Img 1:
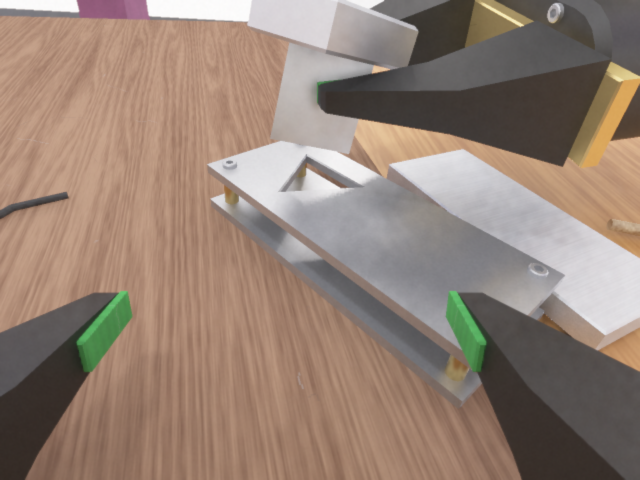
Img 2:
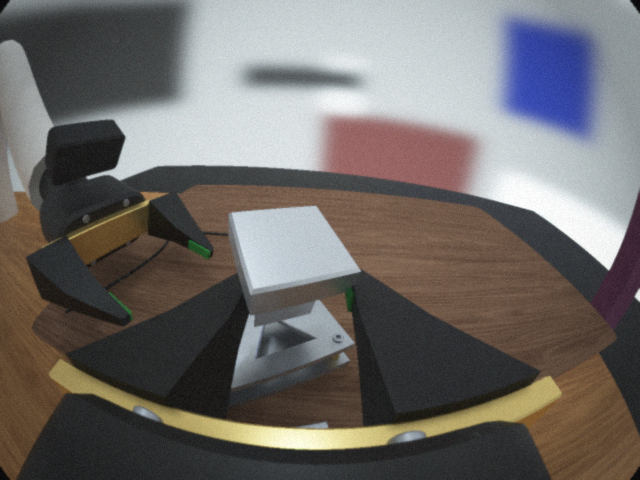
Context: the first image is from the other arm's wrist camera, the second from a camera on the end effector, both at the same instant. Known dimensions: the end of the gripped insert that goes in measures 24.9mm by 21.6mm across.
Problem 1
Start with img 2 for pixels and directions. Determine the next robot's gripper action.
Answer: Swing the gripped insert's tail end 7.1° to the left and 14.3° away from the viewer, pivoting on its lower end. Twist it 2.1° anticlockwise, as seen from its tail end. Shift the gripped insert 4.7 mm toward the viewer. Then guide it straight in.
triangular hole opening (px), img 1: (316, 176)
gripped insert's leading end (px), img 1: (306, 140)
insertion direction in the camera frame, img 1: [-0.07, 0.79, 0.61]
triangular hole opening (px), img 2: (279, 335)
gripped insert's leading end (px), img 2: (277, 306)
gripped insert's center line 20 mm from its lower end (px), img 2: (283, 276)
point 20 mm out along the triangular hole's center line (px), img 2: (277, 303)
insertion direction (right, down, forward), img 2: [-0.07, 0.88, 0.47]
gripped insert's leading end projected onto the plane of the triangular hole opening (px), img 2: (278, 327)
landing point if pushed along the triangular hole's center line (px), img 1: (303, 178)
